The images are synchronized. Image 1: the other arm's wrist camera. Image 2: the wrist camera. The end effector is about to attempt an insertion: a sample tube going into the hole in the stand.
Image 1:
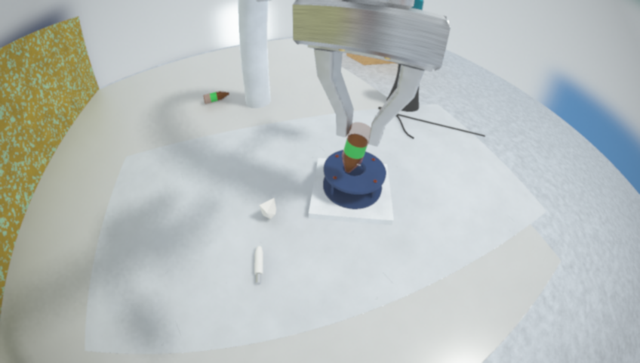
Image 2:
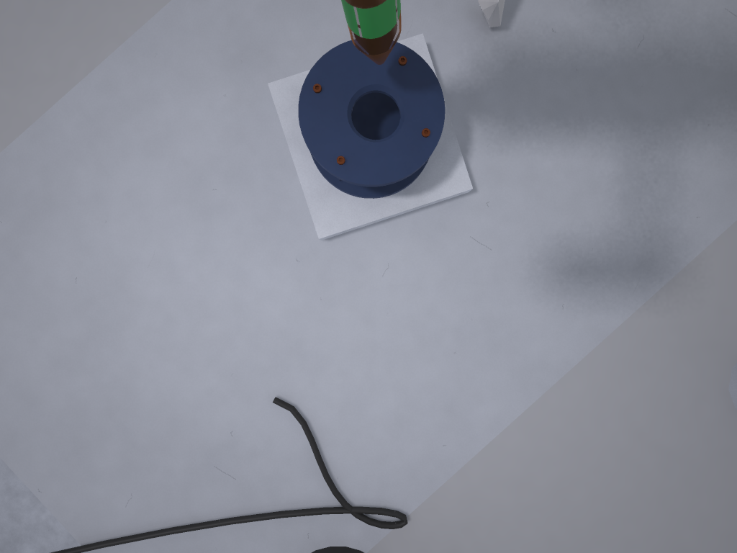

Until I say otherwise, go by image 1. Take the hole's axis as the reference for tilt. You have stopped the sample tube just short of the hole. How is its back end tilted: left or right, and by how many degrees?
Right, 8°

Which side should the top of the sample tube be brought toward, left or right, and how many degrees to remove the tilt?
Left, 8°

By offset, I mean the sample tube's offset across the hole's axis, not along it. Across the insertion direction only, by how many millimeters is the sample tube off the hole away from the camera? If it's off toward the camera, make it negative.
-19 mm

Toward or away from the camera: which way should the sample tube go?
Away from the camera

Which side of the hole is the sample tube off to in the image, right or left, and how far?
Left, 6 mm

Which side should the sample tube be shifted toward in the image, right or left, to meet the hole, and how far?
Right, 6 mm

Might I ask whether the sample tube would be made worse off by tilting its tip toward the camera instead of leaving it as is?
No

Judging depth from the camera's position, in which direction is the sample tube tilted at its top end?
Toward the camera's position
